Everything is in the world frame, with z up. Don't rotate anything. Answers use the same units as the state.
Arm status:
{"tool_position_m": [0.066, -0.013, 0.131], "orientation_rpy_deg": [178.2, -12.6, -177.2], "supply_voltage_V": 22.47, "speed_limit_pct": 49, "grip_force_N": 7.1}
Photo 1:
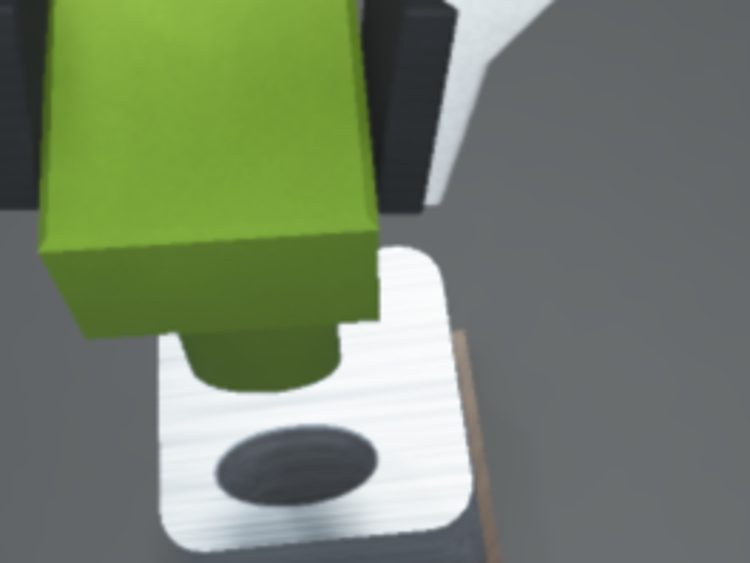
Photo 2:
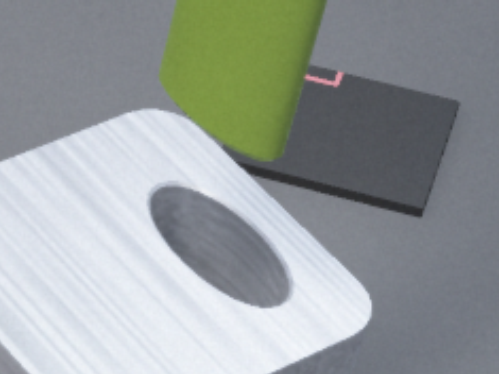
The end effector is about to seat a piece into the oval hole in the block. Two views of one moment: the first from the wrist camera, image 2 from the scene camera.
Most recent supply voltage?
22.47 V

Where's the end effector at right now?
[0.066, -0.013, 0.131]
